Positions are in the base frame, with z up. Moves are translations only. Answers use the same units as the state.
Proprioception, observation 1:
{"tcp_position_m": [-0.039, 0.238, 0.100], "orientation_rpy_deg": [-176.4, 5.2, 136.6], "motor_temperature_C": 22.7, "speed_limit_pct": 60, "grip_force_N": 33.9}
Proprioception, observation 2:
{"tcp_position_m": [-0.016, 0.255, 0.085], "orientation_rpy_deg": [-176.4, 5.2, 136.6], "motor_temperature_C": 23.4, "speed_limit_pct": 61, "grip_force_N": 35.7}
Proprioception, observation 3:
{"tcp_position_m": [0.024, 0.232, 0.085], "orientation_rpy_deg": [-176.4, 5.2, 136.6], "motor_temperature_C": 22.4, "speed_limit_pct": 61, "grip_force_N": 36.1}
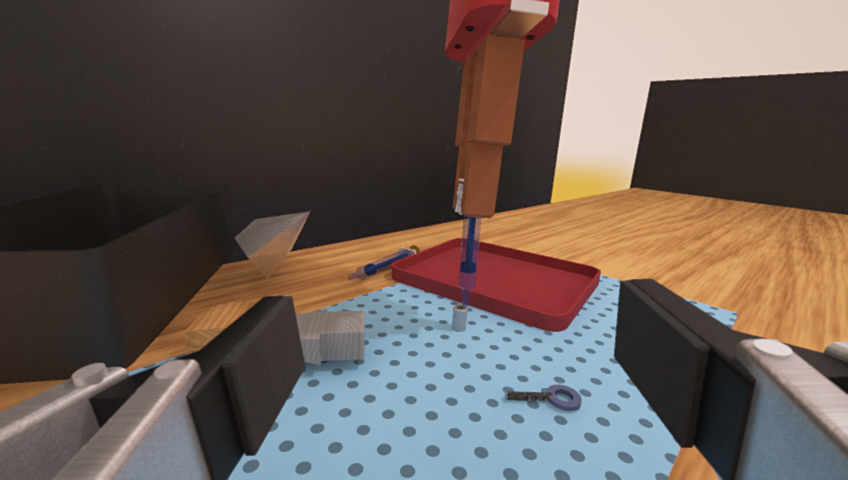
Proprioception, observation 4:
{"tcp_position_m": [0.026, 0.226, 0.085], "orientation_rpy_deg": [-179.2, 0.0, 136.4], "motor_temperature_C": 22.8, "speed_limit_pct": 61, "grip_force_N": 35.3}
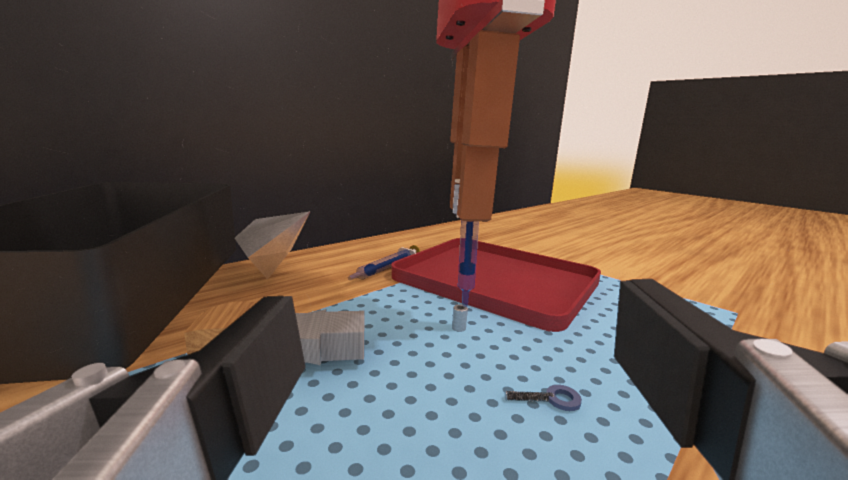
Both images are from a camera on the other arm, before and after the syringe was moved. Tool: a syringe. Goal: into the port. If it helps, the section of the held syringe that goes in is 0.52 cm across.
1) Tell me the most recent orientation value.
[-179.2, 0.0, 136.4]
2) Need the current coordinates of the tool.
[0.026, 0.226, 0.085]
